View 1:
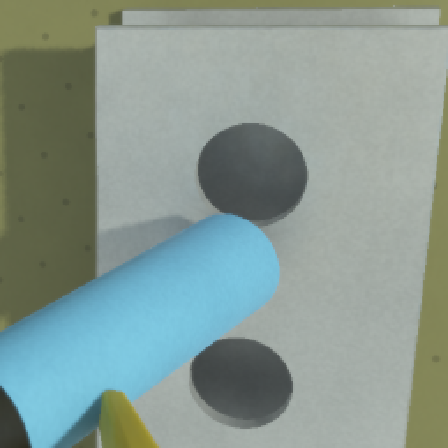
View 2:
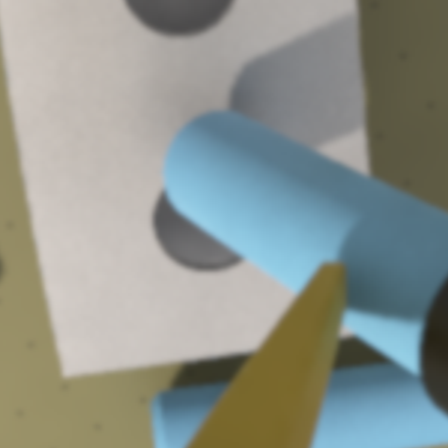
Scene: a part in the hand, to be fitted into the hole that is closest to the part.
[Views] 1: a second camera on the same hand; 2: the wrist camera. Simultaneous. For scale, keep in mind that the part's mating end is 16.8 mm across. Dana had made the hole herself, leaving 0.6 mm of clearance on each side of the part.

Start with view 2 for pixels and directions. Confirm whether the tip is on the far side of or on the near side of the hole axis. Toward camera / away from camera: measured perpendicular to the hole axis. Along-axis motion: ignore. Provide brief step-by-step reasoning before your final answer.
View 2: tip at [211, 163], hole at [209, 220]
View 1: tip at [235, 260], hole at [250, 176]
Let g be the gap along the axis, d the offset away from view 2's camera, and s the offset to the right in view 2
s ≈ 2.0 mm
In view 2 it looks -8.0 mm out along the axis: 0.39 g + 0.92 d - 0.01 s = -8.0
In view 1 it looks 13.7 mm out along the axis: 0.28 g - 0.91 d + 0.3 s = 13.7
Solving: g = 7.8 mm, d = -12.0 mm
Final answer: near side
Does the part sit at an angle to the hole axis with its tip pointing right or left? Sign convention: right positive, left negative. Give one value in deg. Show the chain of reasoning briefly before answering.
Tip at [211, 163]
50 mm back along its center line: [406, 276]
If it were straight, that would be at [248, 321]
The difference has a component of 166.7 px right
At about 9.16 px/mm, that's 166.7 / 9.16 = 18.2 mm
Its tail end leans asin(18.2 / 50) = 21° that way, so its tip points left
Final answer: -21
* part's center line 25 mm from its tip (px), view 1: [153, 312]
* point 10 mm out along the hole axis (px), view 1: [244, 193]
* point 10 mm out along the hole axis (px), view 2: [214, 246]
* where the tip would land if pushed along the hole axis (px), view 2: [207, 146]
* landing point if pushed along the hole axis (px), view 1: [239, 244]
